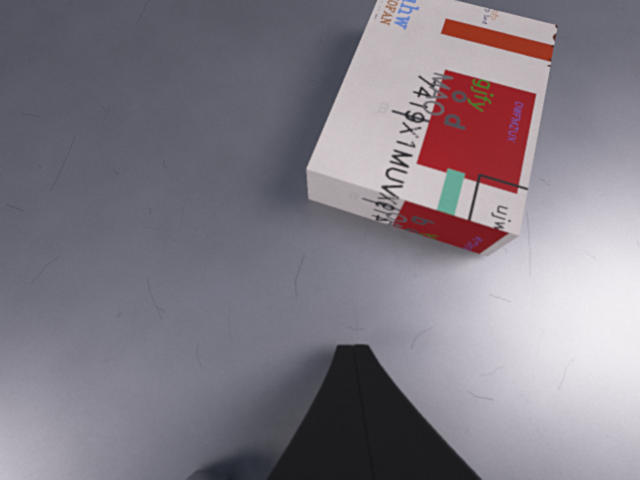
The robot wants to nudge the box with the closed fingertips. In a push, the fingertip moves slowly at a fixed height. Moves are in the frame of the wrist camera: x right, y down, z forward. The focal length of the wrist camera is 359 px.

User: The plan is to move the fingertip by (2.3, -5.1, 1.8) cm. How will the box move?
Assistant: It slides along with almost no turn.

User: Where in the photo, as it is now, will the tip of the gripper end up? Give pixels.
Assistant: (410, 192)
